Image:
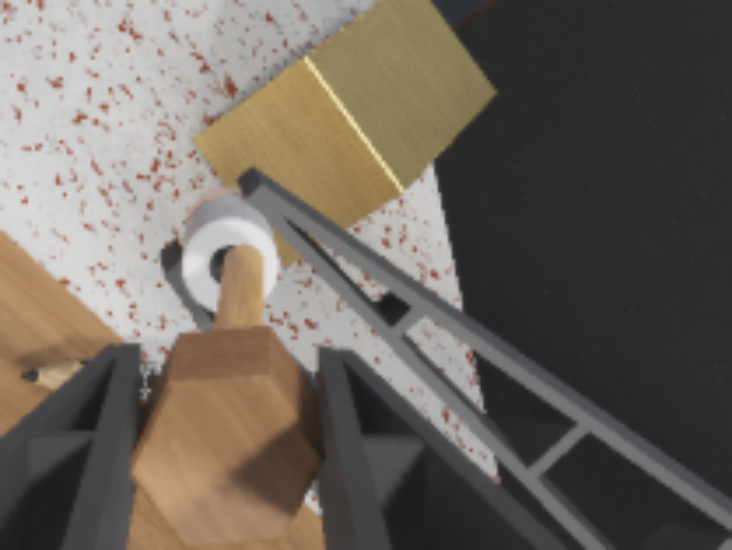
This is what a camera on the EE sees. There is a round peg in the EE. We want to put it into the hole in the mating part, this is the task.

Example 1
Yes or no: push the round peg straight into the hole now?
No. Tilt the round peg's tail end 2° right and 4° toward the top of the picture, pivoting on its tip. Move the round peg 1.6 mm left and 1.0 mm toward the bottom of the picture. Then slide it straight in.
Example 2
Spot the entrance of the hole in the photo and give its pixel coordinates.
(230, 266)
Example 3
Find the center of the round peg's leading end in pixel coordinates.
(244, 264)
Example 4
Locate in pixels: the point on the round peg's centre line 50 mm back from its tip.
(231, 398)
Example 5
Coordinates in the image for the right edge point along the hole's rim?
(251, 266)
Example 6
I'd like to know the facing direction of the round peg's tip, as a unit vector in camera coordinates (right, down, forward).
[0.00, -0.17, 0.99]
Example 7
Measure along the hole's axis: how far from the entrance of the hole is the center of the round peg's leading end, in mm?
Unclear when looking along the axis: roughly 0 to 21 mm. A side view would help.
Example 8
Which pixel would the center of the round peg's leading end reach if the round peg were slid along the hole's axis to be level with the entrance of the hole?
(243, 258)
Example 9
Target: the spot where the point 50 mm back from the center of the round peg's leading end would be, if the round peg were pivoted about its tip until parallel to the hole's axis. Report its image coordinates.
(256, 357)
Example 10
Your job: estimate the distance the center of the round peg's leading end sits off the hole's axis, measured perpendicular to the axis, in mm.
1.9 mm
